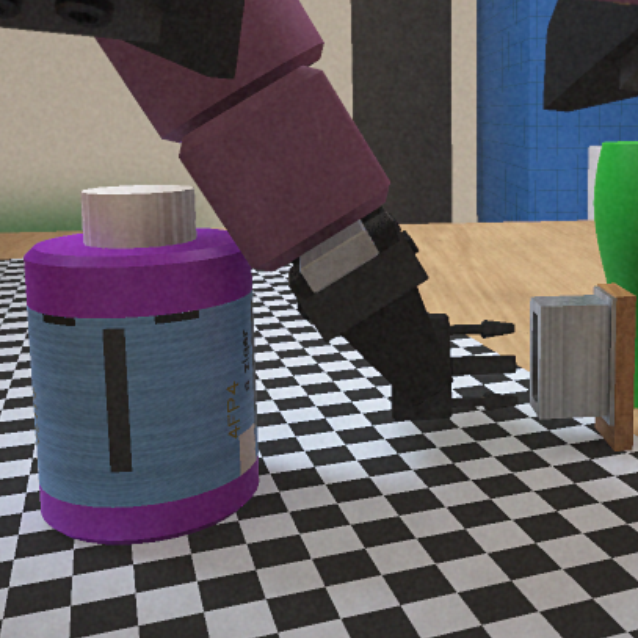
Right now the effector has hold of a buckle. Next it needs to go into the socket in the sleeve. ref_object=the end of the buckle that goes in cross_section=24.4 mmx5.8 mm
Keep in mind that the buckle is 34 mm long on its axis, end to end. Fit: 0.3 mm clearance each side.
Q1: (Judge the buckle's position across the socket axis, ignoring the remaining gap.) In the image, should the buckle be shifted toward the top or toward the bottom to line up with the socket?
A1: Toward the top

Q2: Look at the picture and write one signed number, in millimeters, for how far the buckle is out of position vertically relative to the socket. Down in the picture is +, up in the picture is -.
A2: +2 mm

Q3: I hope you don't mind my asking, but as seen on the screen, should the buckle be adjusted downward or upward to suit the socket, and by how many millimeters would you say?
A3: Upward, 2 mm
